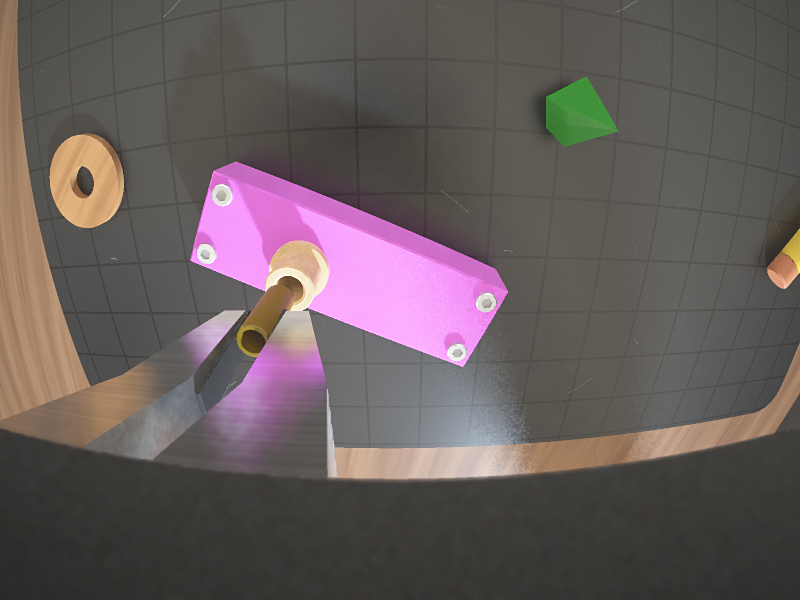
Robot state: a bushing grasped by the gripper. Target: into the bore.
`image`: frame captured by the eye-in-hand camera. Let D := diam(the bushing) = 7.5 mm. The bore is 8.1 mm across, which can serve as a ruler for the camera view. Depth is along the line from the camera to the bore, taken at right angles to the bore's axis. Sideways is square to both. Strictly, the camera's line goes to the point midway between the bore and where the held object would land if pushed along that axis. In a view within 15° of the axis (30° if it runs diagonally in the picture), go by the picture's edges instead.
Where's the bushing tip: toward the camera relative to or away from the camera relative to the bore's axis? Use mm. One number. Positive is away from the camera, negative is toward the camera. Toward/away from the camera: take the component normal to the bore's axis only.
-2.8

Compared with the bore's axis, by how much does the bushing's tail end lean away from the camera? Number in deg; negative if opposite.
-1

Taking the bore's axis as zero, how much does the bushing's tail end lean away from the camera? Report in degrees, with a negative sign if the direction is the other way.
-1
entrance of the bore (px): (288, 290)
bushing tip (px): (279, 298)
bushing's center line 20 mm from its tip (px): (255, 338)
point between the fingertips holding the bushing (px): (268, 322)
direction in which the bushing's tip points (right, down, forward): [0.01, -0.41, 0.91]
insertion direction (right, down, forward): [0.00, -0.44, 0.90]
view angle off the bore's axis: 28°
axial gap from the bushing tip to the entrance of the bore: 11.5 mm
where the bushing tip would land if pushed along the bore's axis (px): (289, 280)
